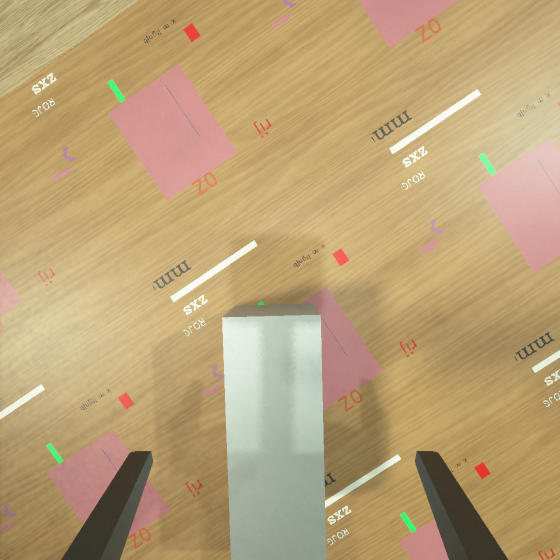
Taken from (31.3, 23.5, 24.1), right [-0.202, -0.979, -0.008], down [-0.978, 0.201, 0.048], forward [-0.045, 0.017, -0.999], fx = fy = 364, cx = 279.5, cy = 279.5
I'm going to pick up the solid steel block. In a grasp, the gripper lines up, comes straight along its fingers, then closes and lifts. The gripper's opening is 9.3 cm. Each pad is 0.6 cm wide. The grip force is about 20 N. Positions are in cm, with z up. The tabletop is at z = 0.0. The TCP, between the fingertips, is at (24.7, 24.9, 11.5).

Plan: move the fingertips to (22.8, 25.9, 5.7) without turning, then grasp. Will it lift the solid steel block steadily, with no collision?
No

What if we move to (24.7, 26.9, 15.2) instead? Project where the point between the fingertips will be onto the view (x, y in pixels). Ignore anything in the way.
(206, 547)
